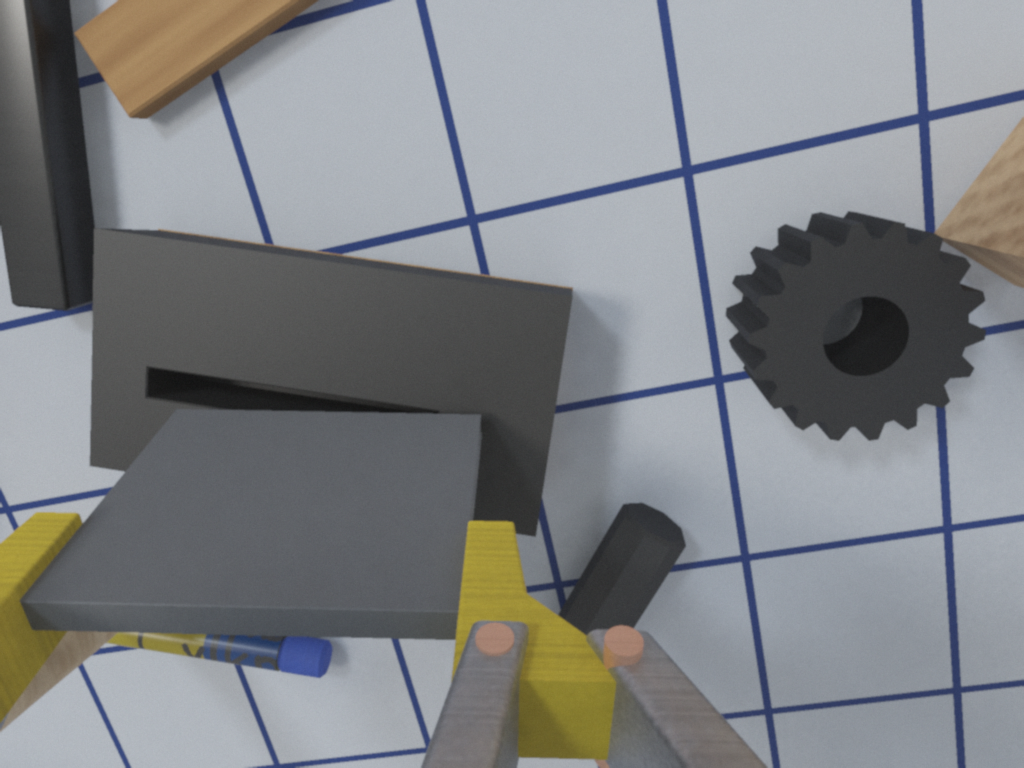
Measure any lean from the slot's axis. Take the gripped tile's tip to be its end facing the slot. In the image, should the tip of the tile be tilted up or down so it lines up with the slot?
down
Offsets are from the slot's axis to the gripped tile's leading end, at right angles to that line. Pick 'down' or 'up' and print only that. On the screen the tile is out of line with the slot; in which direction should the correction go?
up
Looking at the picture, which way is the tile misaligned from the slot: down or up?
Down
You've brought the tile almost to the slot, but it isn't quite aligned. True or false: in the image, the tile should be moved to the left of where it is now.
True
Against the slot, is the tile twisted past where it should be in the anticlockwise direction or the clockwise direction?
anticlockwise
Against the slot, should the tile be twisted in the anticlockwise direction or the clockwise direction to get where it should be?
clockwise
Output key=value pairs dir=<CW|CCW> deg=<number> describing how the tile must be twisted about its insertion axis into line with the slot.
dir=CW deg=6
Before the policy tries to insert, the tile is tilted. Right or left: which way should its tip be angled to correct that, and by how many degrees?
Right, 3 degrees
